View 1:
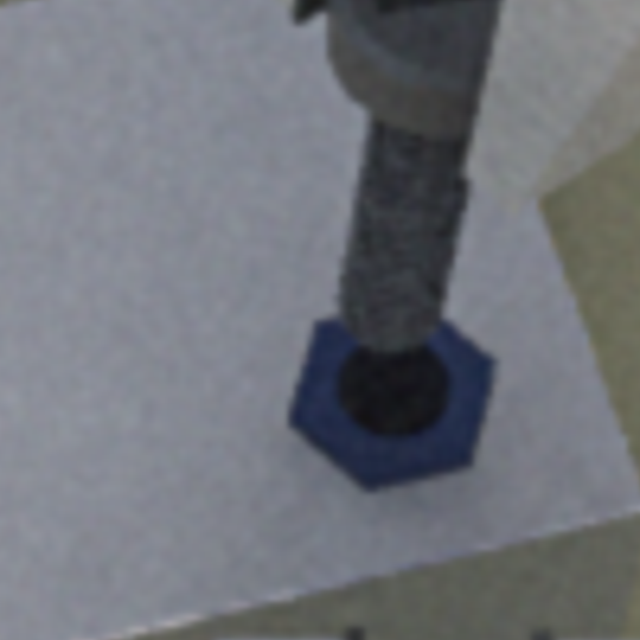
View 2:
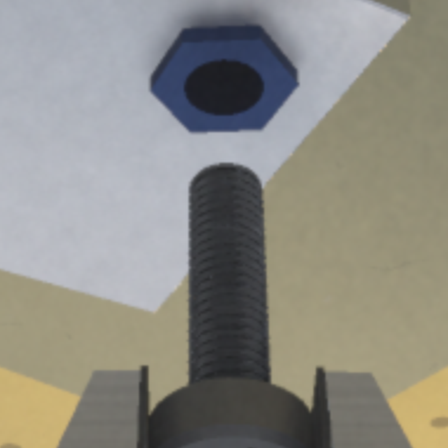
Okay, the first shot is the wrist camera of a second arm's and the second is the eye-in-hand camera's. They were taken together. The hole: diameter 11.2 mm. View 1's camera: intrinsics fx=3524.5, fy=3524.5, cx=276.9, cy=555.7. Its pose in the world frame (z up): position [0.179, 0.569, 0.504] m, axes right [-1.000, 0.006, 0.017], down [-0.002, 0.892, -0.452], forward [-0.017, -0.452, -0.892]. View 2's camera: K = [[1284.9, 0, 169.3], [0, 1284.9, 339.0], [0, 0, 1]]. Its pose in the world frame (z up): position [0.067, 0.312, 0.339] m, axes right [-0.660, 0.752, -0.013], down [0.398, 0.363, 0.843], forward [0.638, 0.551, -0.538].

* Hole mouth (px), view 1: x=393, y=386
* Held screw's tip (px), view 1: x=389, y=308
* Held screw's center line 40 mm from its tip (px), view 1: x=443, y=30
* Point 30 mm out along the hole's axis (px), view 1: x=409, y=216
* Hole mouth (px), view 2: x=224, y=88
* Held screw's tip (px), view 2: x=225, y=187
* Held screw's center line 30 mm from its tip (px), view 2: x=229, y=368
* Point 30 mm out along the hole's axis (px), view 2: x=226, y=263
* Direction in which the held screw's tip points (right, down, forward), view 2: [0.01, -0.79, 0.61]
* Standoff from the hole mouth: 16 mm
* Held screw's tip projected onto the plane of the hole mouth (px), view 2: x=224, y=96
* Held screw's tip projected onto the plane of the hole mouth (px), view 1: x=381, y=397
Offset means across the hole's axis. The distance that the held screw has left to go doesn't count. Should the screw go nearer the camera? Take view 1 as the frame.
No
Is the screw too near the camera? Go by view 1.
Yes
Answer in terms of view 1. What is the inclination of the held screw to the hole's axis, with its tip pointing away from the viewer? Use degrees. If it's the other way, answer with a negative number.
-4
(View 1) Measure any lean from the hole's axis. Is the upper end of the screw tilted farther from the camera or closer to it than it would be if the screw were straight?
farther
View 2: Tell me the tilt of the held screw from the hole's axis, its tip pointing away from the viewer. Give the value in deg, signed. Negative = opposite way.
+5
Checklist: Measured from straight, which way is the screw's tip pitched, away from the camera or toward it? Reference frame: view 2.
The tip is pitched 5° away from the camera.
